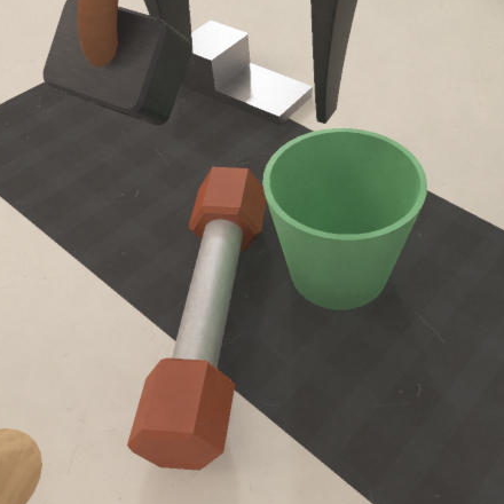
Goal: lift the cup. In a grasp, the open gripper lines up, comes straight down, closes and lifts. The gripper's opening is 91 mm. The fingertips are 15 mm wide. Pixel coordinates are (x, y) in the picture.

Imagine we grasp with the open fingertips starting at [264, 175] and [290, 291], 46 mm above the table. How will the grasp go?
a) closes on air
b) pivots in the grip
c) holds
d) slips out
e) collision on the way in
d
